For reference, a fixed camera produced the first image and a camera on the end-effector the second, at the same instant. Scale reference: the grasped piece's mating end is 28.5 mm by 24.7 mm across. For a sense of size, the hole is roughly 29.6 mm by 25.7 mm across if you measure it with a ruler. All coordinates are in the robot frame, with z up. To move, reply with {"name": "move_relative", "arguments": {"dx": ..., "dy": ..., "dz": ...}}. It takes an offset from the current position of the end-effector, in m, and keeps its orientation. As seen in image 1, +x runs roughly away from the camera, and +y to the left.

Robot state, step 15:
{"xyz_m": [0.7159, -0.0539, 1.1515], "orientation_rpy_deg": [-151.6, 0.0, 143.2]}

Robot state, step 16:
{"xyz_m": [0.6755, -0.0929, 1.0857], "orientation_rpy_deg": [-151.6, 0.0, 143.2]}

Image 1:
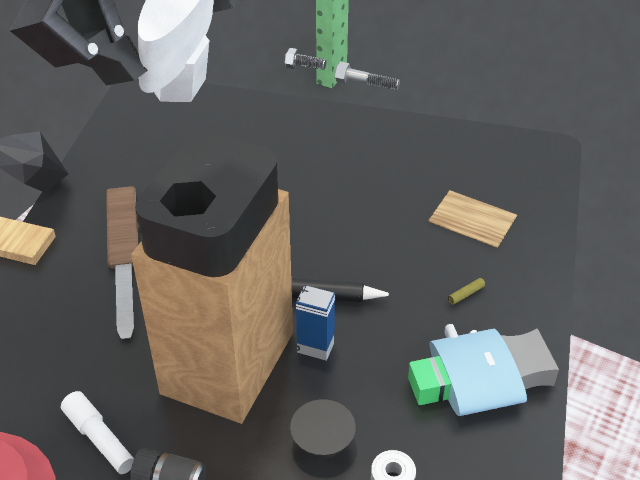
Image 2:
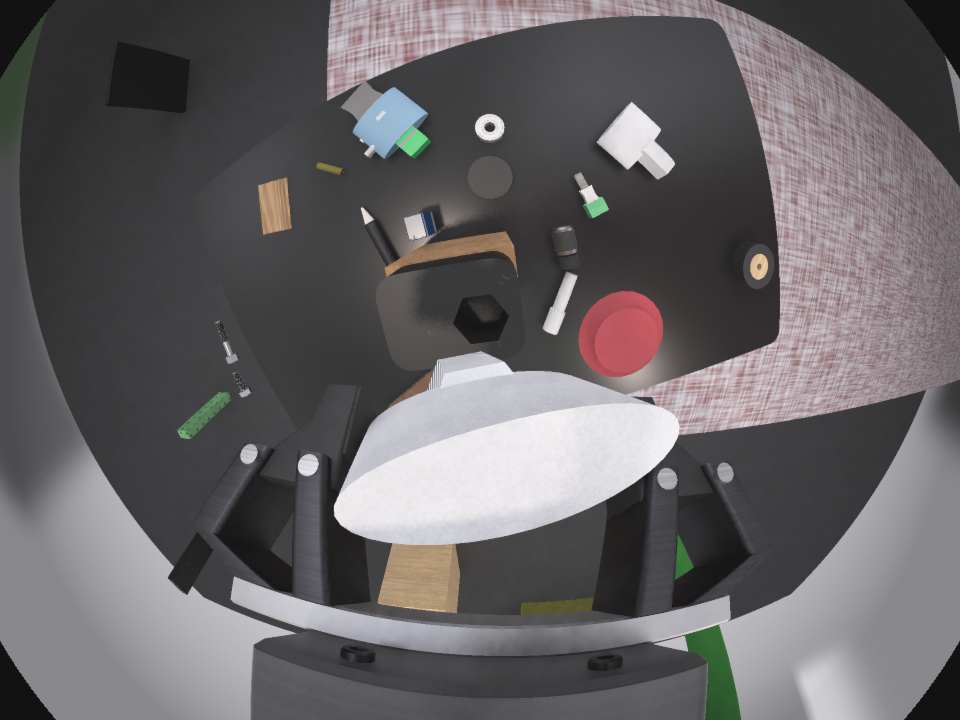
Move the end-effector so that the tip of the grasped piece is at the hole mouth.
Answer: {"name": "move_relative", "arguments": {"dx": -0.0024, "dy": 0.0010, "dz": -0.0732}}
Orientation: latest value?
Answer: [-151.6, 0.0, 143.2]
